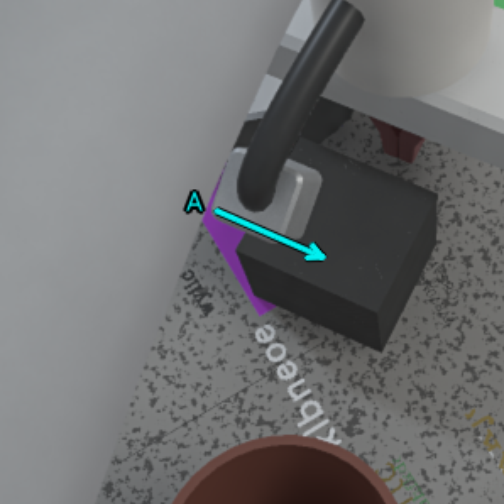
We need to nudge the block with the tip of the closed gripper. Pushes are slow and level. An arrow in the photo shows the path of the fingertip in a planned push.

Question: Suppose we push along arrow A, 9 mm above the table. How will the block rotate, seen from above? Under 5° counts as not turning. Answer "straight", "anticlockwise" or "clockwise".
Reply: straight
